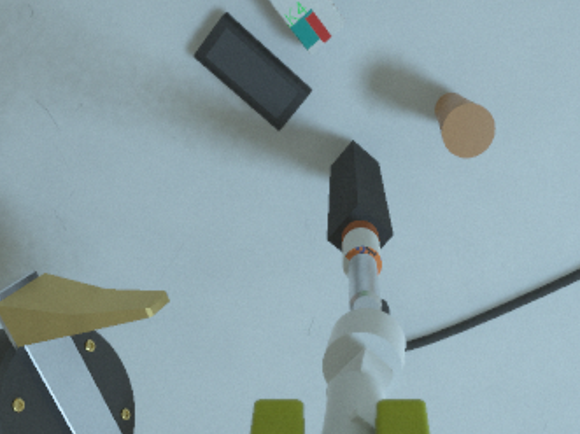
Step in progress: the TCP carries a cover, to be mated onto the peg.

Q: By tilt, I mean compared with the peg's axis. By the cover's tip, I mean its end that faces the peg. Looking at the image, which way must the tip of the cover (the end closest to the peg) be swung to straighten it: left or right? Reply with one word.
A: left
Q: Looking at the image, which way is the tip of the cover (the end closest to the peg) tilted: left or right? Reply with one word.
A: right
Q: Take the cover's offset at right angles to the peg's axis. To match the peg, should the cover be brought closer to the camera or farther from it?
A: Farther
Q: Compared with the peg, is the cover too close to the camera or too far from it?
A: Too close
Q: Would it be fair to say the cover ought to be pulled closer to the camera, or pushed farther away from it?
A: pushed
